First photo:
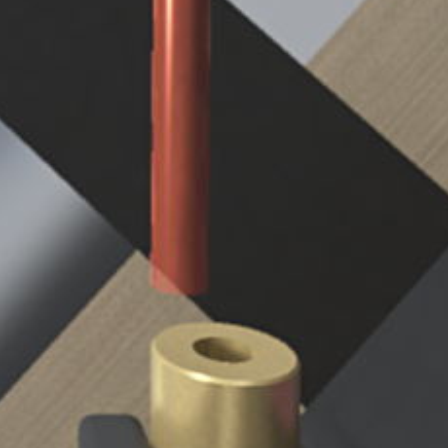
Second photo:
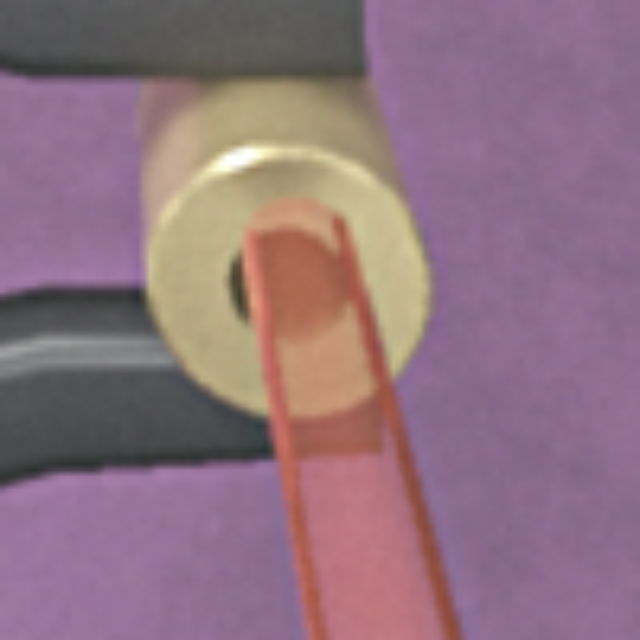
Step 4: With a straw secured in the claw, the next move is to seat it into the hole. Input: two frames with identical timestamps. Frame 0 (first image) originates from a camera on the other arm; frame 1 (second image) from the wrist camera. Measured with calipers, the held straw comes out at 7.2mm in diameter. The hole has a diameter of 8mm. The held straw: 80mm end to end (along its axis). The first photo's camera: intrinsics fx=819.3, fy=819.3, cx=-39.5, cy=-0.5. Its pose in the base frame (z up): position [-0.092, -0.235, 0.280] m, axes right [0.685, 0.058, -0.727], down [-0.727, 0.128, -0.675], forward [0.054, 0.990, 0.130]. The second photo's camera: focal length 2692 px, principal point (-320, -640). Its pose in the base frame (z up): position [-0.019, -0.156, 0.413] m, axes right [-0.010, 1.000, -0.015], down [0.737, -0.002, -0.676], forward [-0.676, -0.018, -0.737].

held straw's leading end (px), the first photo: (178, 285)
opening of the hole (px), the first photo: (223, 349)
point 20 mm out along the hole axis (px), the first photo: (223, 199)
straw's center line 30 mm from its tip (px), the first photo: (180, 61)
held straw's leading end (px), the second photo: (299, 251)
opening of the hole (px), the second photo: (289, 286)
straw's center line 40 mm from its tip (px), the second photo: (375, 592)
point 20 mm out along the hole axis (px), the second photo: (314, 426)
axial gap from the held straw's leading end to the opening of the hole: 8.4 mm
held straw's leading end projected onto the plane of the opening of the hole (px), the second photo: (289, 200)
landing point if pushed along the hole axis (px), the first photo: (178, 348)
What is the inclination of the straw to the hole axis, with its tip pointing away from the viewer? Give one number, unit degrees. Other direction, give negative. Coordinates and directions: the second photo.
-1
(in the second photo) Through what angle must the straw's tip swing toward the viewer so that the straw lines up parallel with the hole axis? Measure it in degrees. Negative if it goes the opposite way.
-1
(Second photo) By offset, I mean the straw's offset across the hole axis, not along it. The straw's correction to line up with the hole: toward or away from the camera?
Away
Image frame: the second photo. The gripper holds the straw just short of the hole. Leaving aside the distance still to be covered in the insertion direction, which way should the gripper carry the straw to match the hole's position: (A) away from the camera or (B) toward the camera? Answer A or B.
A
